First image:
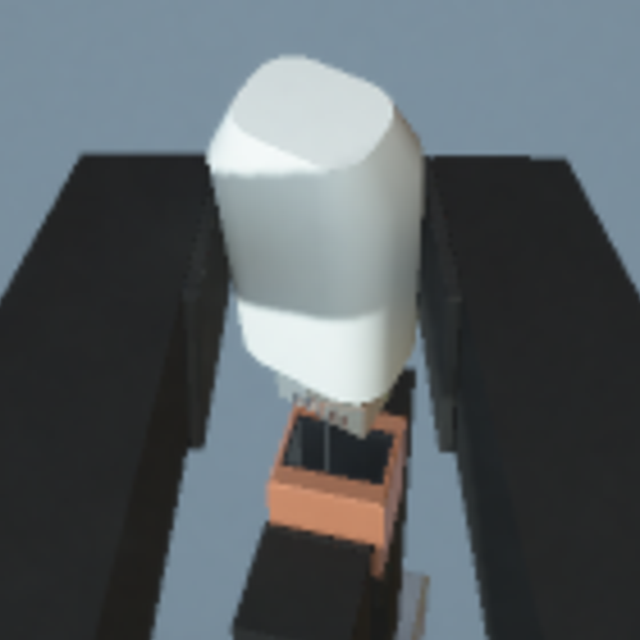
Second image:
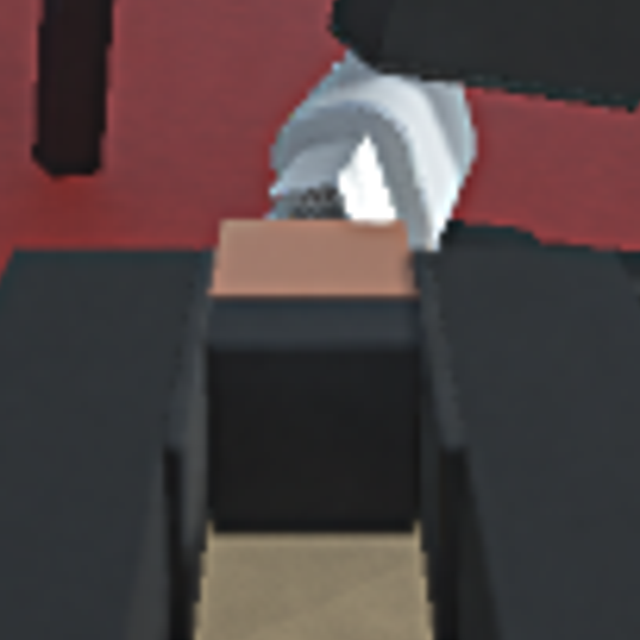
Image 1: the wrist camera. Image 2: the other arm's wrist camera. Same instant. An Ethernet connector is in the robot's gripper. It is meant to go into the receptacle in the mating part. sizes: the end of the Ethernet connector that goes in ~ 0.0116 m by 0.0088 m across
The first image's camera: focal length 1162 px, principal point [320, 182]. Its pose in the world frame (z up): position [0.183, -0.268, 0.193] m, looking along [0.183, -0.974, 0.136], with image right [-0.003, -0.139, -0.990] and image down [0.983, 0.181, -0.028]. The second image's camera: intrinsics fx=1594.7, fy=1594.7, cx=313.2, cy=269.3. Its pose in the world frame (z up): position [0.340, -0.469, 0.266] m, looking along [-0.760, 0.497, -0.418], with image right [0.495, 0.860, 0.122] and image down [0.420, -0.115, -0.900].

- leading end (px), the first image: [334, 395]
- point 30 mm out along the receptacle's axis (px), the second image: [313, 185]
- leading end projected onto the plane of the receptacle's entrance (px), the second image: [321, 300]
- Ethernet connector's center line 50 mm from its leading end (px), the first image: [313, 132]
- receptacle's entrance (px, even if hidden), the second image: [313, 303]

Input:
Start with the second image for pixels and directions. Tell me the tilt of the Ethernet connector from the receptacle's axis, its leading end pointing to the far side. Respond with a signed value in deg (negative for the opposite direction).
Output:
-1

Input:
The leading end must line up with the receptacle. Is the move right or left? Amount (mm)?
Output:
left, 1 mm

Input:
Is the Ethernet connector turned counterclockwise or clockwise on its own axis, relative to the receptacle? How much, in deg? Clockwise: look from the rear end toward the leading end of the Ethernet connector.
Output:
clockwise, 17°
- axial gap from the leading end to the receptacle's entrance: 11 mm

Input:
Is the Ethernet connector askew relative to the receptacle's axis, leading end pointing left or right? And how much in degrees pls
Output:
left, 12°

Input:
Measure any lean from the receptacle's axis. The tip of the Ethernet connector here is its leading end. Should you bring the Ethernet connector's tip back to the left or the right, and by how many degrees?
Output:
The right, 12°
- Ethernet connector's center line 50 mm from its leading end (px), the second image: [410, 105]
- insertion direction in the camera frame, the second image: [0.00, 0.37, -0.93]
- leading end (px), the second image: [320, 250]
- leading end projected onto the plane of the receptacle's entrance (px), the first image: [334, 452]

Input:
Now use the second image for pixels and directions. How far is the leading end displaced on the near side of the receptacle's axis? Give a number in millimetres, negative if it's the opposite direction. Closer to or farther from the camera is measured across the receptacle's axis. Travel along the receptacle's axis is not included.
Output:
0
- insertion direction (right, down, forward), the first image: [0.01, 0.75, 0.66]
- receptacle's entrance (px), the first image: [338, 448]

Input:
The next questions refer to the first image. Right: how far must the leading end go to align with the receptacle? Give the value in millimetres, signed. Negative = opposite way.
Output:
0
